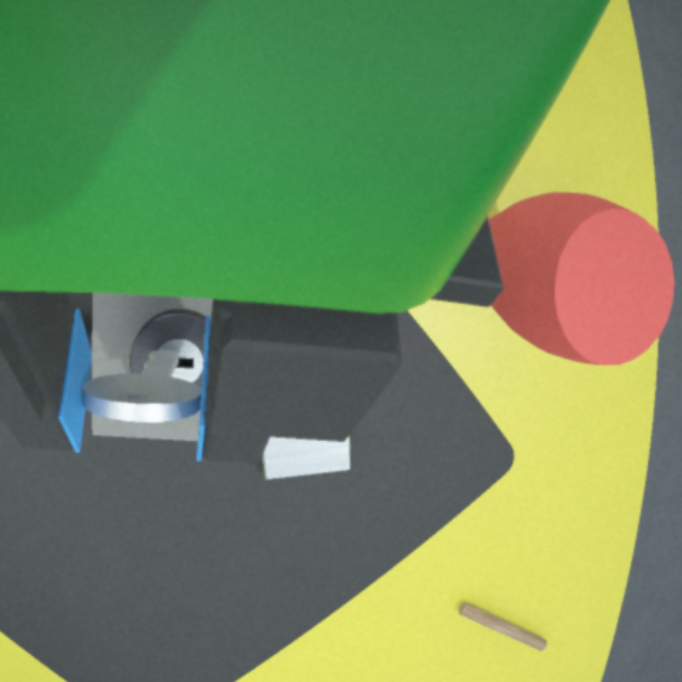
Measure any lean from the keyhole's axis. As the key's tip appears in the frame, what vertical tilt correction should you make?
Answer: Tip tilted up
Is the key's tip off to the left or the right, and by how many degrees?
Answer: The right, 3°
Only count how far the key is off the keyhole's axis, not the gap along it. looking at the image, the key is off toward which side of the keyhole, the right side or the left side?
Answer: the left side
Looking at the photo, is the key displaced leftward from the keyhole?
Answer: Yes
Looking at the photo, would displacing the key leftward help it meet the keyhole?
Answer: No
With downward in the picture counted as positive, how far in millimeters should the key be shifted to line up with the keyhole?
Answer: +2.7 mm
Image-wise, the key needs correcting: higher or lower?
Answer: Lower
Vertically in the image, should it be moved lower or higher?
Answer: Lower
